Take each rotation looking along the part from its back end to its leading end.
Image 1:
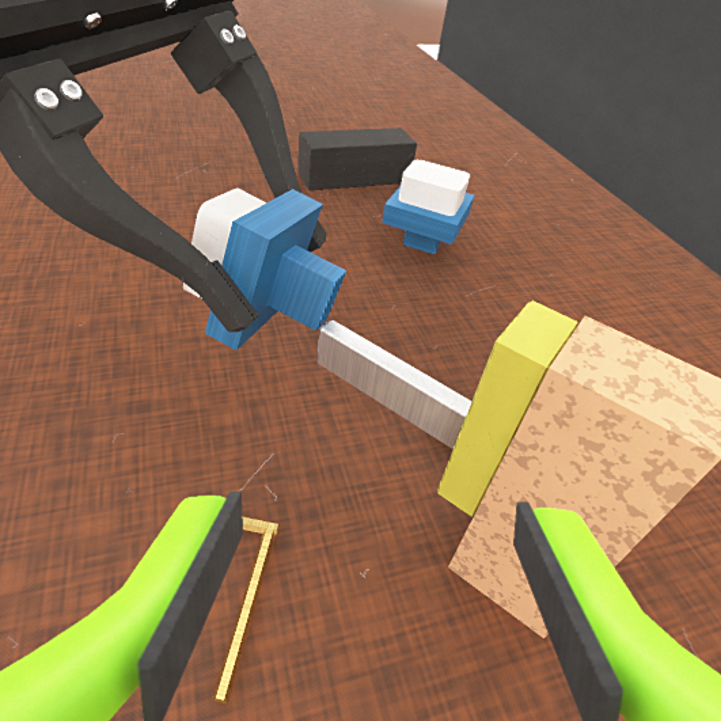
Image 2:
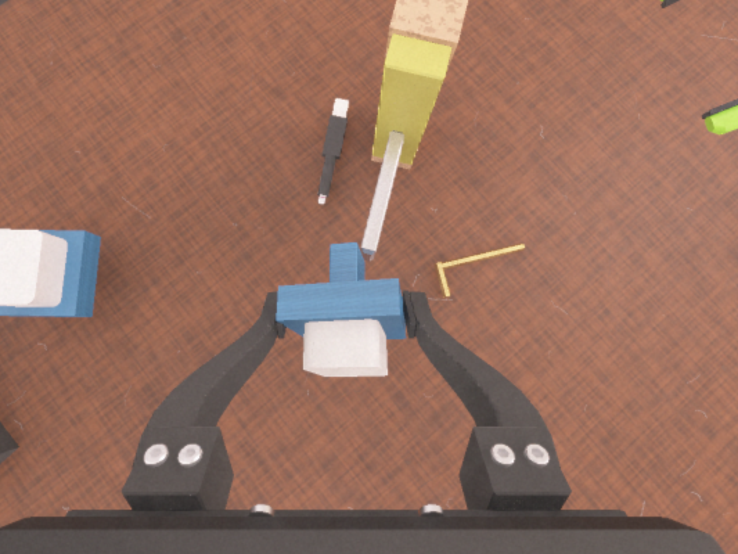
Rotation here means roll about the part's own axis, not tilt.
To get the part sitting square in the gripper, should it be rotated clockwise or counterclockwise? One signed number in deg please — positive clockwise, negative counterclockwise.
+11.2
